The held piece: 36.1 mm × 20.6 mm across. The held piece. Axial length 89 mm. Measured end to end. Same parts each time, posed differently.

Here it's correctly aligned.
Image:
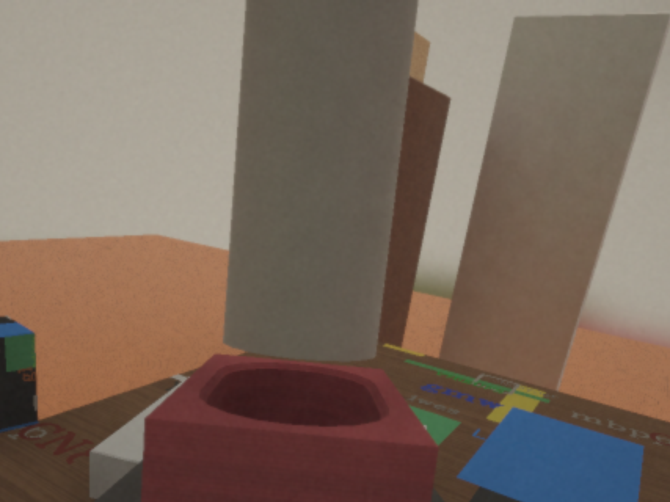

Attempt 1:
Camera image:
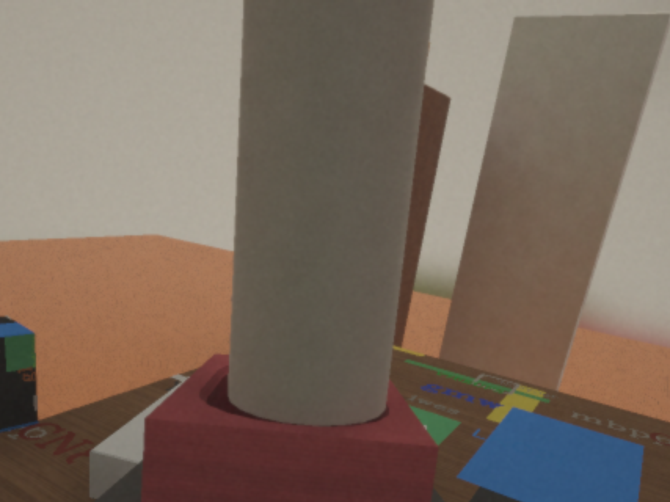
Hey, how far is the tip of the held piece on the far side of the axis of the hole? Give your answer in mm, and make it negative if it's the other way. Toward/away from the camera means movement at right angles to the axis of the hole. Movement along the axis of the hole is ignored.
-2.9
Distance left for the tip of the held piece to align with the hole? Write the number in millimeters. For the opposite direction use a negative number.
+1.0
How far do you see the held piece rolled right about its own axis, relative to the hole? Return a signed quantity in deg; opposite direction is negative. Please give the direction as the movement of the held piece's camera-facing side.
+4
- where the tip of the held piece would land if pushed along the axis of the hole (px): (301, 392)

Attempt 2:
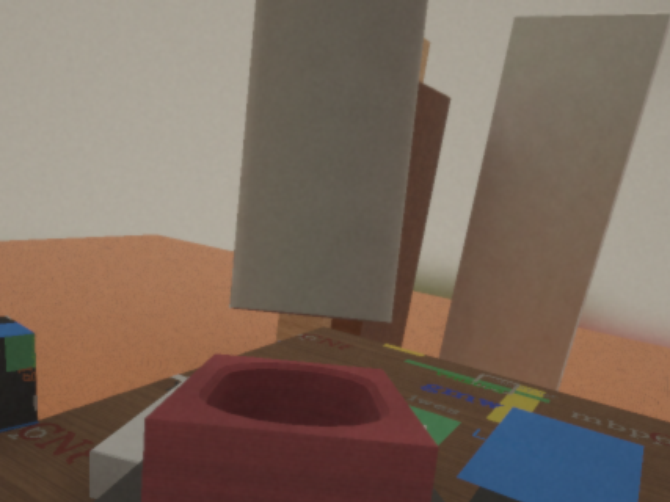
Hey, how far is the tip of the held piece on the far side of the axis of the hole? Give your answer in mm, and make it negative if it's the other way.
0.0
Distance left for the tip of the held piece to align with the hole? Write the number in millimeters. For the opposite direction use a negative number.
0.0
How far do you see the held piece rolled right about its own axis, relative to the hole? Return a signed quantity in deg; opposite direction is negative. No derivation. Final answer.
+10
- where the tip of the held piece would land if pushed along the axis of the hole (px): (295, 387)

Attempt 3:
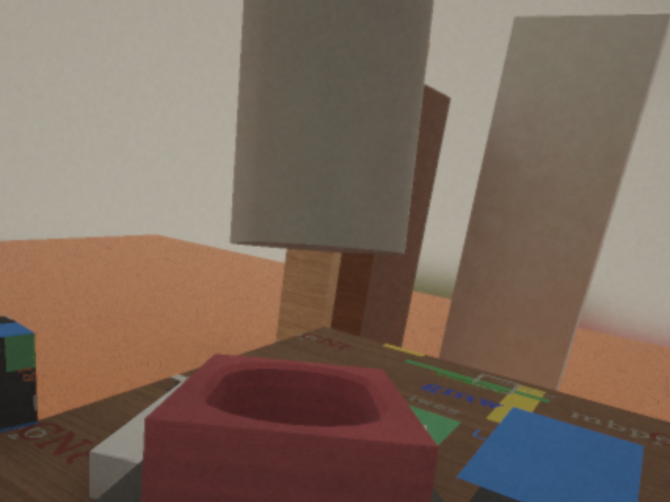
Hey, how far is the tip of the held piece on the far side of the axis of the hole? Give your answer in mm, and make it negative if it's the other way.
0.0
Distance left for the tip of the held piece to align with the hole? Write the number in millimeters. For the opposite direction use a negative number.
0.0
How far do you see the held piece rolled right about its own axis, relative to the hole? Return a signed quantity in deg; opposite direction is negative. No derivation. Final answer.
+15
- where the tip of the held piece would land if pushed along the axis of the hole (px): (295, 387)

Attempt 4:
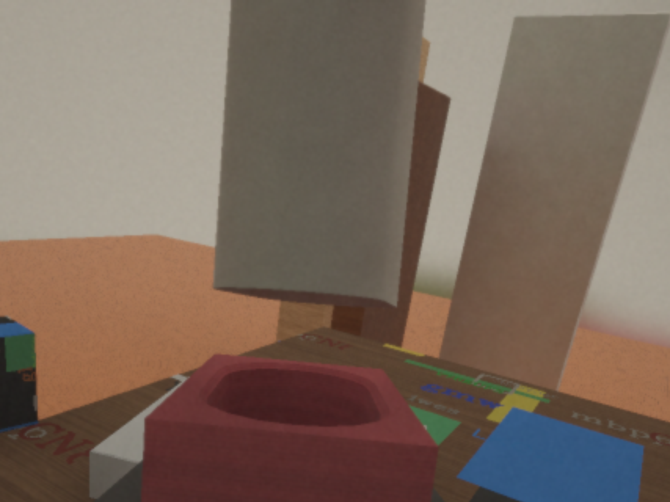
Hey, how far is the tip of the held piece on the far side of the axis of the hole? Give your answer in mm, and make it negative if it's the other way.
-7.1
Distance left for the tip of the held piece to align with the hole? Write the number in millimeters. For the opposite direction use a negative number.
+1.3
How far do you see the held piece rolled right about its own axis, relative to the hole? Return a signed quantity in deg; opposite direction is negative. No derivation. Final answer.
-14
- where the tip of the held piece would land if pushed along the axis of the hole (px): (303, 398)
